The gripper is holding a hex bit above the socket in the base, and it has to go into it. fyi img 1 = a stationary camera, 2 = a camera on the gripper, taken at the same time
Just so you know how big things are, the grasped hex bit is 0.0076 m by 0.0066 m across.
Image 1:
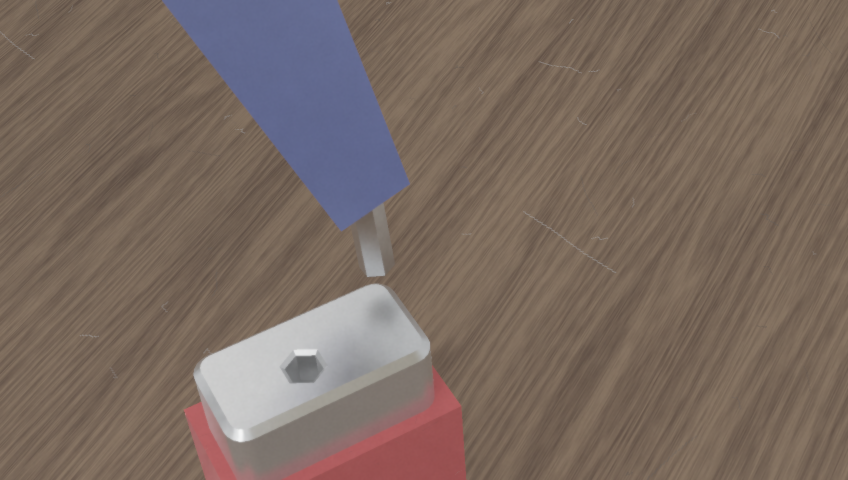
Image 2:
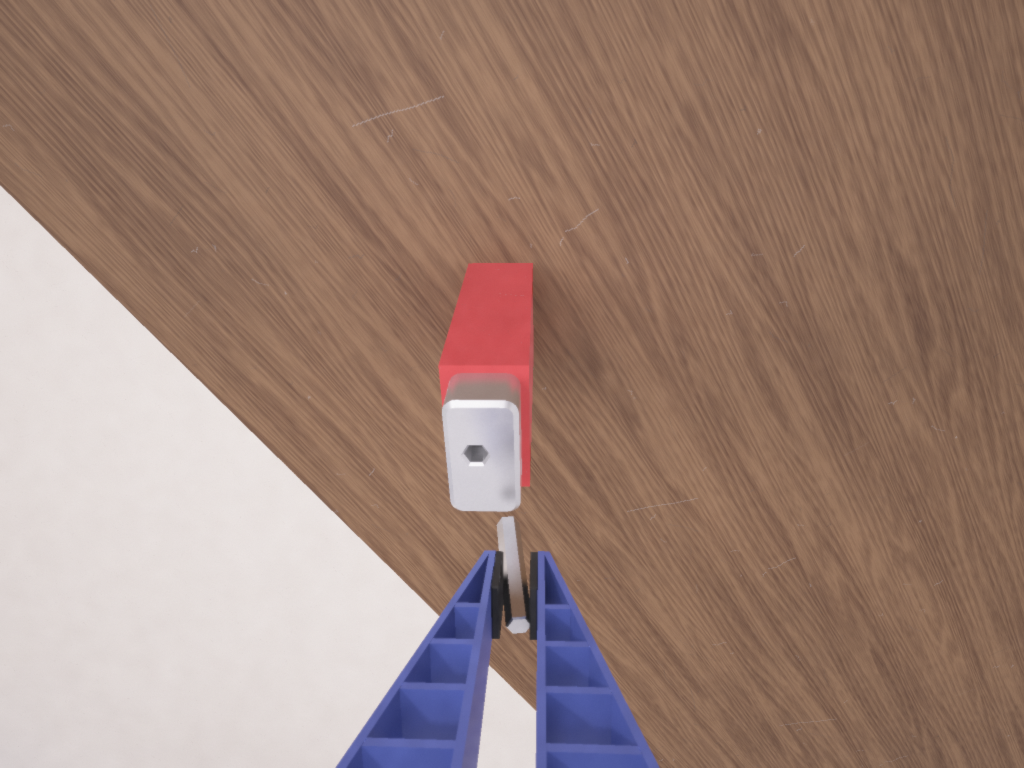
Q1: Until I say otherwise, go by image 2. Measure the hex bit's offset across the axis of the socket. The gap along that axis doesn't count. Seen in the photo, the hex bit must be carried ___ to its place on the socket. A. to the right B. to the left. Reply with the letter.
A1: B

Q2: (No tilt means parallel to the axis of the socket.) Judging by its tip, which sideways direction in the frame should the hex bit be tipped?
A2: Right

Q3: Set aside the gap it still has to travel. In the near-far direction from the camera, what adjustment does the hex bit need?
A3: Move it nearer the camera.

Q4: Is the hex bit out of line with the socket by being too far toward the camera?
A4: No
